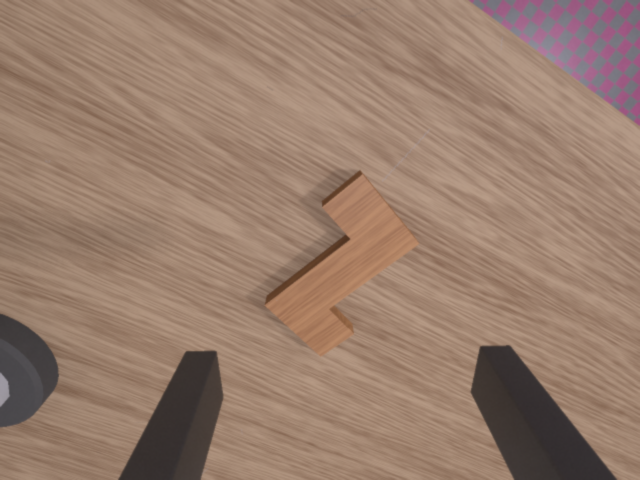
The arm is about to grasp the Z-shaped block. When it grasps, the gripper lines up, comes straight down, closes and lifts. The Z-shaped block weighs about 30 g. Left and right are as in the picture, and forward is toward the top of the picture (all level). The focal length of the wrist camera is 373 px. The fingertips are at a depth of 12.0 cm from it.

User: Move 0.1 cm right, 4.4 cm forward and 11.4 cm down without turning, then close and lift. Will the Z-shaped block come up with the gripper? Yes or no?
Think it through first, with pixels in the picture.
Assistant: Open fingertips: (261, 162) and (409, 160)
Their height above the table: 0.5 cm
Way in: clear.
The fingers overlap it by 0.7 cm from their tips.
They meet a corner or a slope.
That's too steep for friction to hold.
Answer: No

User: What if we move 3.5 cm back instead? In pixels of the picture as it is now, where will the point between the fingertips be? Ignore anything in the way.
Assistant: (345, 447)

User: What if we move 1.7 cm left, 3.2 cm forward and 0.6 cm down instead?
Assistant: (294, 276)

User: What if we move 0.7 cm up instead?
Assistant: (350, 389)

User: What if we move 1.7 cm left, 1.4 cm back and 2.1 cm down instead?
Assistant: (297, 361)
